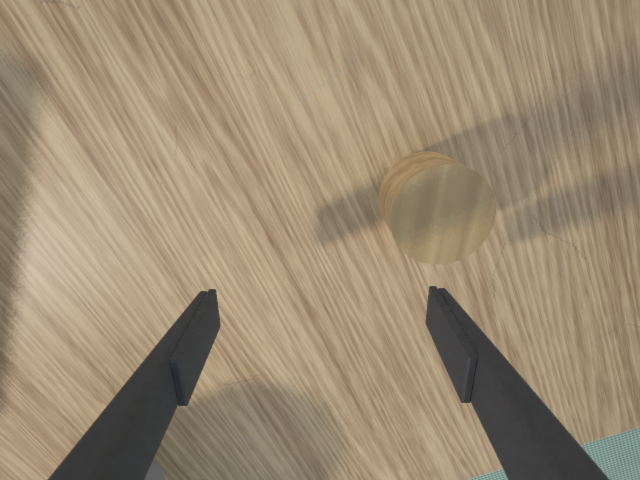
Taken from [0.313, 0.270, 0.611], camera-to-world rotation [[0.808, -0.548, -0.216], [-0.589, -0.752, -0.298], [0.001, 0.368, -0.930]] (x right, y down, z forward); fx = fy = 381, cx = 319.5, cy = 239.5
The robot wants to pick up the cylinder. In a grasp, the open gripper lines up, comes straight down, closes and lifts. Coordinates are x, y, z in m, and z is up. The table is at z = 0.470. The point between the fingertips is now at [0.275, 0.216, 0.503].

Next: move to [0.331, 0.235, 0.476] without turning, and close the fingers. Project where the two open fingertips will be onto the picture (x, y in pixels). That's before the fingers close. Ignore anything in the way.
[322, 146] and [519, 143]

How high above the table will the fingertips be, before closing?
0.006 m

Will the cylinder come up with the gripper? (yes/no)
no

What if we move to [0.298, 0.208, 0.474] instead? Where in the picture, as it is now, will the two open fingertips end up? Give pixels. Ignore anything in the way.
[292, 252] and [466, 250]

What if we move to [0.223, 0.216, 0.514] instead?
[92, 405] and [297, 403]
